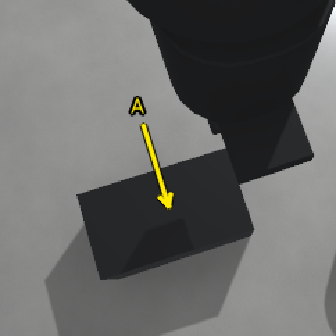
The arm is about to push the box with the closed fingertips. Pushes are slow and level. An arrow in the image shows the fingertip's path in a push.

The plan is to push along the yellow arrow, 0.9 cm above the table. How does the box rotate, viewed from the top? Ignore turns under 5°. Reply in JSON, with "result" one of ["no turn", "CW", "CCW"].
{"result": "no turn"}
